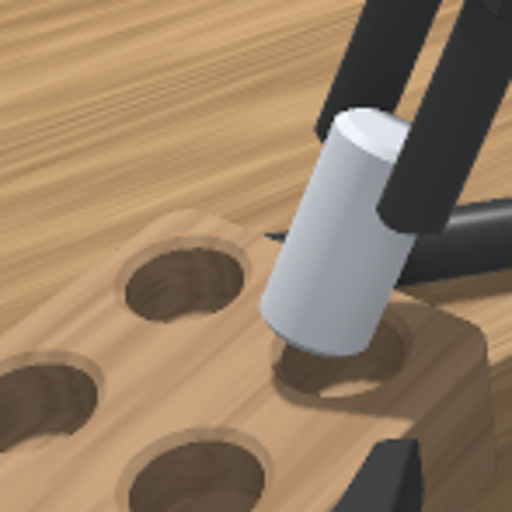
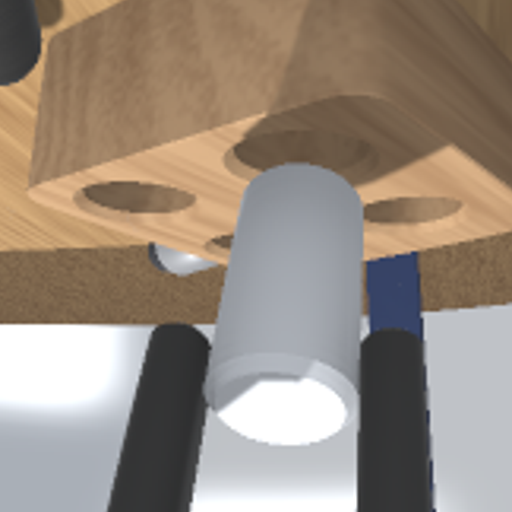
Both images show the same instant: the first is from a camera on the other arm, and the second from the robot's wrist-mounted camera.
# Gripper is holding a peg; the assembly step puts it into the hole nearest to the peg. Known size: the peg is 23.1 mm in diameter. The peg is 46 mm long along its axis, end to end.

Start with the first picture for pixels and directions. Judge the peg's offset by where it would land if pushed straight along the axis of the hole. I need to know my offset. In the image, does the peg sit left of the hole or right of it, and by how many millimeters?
Left of it, 5 mm
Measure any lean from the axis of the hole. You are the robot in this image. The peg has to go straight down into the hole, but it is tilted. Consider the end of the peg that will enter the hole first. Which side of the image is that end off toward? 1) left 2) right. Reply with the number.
1
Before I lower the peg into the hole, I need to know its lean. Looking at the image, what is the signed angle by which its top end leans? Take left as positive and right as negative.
-29°
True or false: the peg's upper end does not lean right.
false
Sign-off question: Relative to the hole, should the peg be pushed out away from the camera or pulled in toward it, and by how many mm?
Out away from the camera, 1 mm
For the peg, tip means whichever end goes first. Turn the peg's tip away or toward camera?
away
